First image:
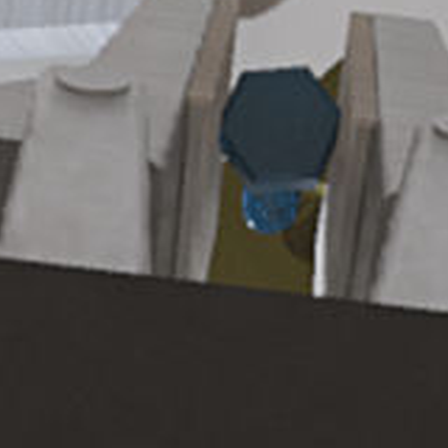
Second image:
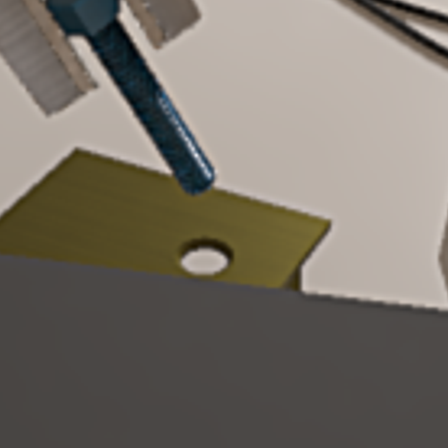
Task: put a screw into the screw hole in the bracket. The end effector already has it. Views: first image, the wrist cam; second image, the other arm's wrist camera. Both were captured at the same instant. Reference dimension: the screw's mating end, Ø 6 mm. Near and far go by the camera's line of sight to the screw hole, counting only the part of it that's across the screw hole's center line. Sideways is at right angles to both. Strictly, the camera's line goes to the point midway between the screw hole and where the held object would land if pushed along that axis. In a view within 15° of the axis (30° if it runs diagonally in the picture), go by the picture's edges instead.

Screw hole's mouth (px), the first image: (318,223)
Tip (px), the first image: (270,207)
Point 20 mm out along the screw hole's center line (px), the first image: (246,188)
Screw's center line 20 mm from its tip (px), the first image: (274,172)
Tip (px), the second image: (200,182)
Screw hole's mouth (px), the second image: (204,255)
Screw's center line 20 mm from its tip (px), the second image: (141,90)
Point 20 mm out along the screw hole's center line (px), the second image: (200,149)
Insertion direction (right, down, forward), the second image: [0.01, 0.80, 0.60]
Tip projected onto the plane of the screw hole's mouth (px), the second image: (202,252)
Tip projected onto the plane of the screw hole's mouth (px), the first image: (317,230)
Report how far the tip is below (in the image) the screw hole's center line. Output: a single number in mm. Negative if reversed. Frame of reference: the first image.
0.7
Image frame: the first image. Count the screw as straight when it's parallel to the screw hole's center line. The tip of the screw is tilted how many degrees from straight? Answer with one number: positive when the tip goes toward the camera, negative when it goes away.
-24°
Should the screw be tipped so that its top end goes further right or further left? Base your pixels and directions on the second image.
right
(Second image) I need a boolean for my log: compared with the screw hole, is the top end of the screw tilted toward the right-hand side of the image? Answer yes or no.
no
